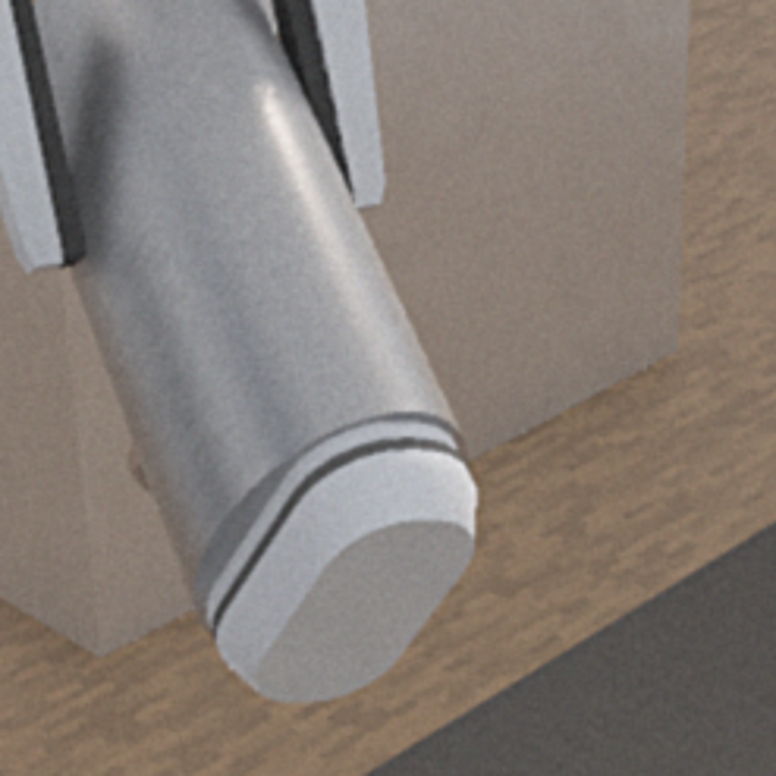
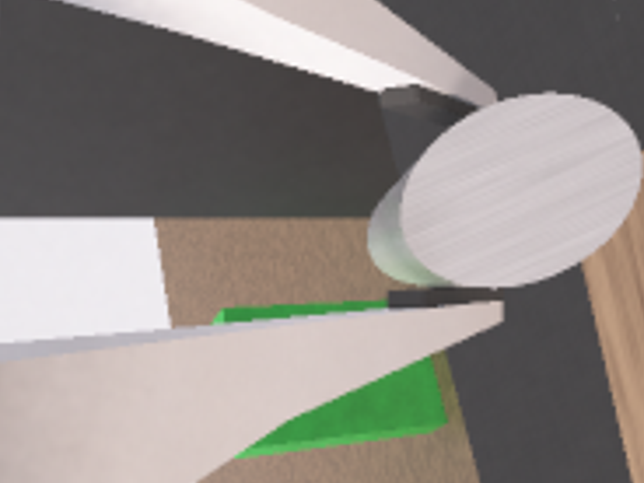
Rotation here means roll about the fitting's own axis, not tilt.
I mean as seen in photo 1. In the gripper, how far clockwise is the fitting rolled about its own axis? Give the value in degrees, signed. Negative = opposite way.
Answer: +21.3
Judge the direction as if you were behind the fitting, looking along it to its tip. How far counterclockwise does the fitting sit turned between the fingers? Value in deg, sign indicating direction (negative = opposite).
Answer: +21.3
